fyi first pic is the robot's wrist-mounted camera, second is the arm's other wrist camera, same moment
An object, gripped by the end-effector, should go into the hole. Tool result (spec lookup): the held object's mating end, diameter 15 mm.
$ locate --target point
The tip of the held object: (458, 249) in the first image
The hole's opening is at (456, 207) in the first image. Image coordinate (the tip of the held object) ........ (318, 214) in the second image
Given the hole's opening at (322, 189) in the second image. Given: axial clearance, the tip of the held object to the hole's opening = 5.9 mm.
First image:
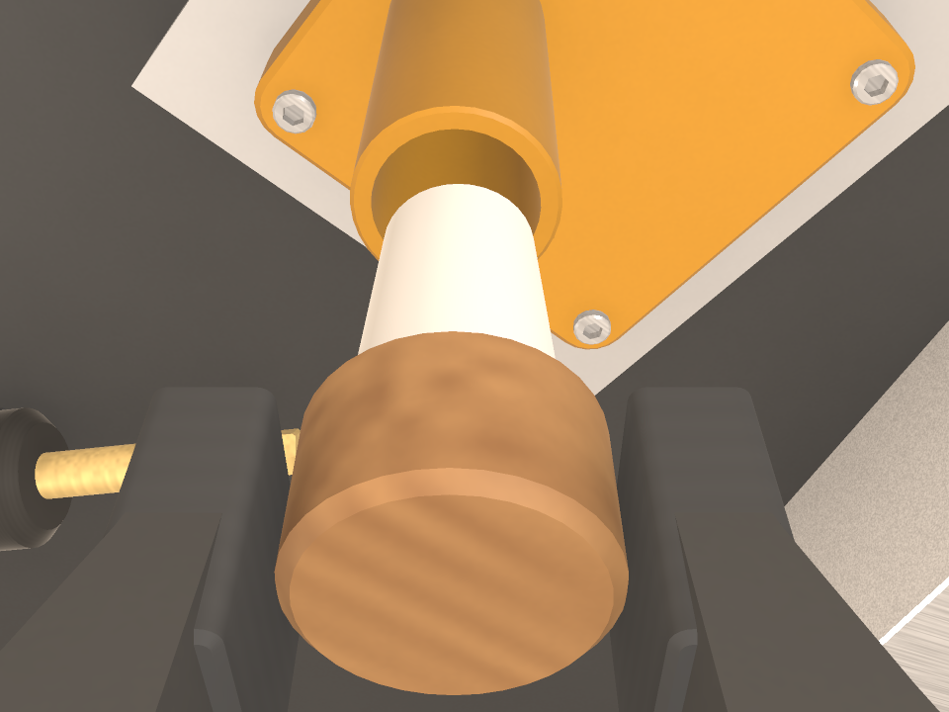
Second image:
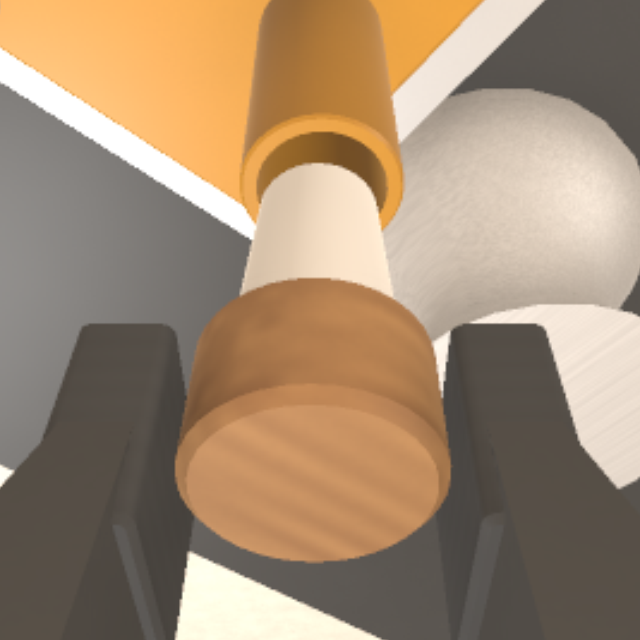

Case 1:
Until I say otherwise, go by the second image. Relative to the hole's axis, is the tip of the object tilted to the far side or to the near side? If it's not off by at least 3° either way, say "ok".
ok
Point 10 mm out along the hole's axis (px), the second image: (322, 242)
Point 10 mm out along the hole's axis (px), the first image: (452, 268)
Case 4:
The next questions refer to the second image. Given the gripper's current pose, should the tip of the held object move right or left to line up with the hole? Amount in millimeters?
0 mm
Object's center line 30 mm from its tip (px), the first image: (453, 513)
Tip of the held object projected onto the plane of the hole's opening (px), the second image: (318, 184)
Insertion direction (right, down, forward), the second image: [-0.01, -0.66, 0.75]
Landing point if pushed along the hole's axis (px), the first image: (460, 213)
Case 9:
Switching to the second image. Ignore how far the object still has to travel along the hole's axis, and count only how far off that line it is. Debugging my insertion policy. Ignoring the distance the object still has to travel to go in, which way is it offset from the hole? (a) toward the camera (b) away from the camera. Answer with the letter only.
a
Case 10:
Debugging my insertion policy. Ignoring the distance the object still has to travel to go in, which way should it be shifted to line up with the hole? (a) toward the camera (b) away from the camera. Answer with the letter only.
b
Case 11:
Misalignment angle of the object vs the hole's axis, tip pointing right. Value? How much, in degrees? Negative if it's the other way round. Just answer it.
1
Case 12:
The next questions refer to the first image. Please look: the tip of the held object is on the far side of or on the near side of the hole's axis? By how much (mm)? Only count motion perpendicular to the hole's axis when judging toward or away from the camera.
Far side, 1 mm
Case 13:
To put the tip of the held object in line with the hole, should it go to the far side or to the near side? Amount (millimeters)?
Near side, 1 mm
